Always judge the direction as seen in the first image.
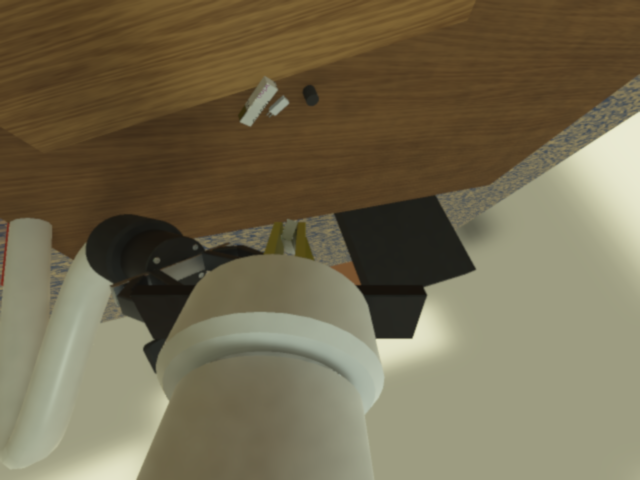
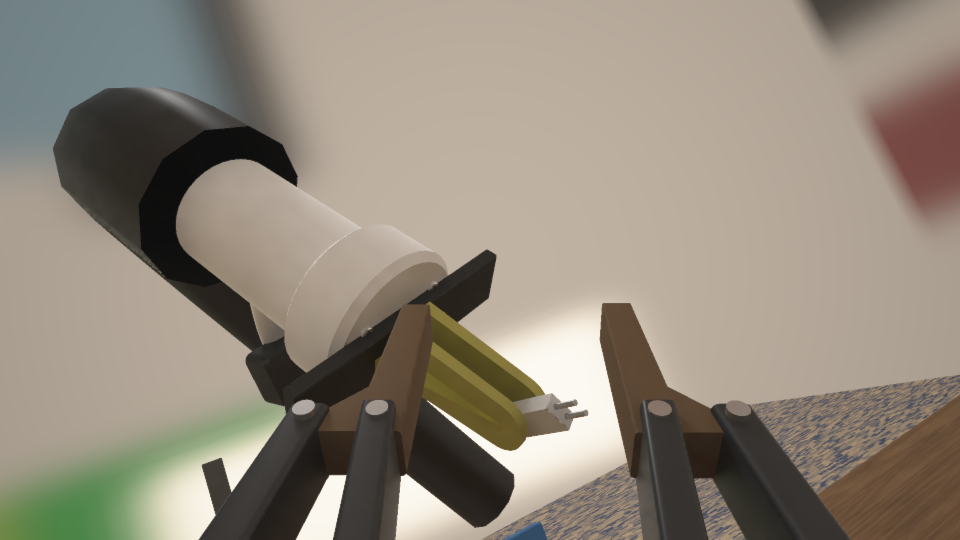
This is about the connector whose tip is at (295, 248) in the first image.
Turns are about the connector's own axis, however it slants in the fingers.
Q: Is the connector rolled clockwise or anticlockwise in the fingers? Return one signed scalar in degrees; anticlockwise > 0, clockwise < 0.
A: -18.4
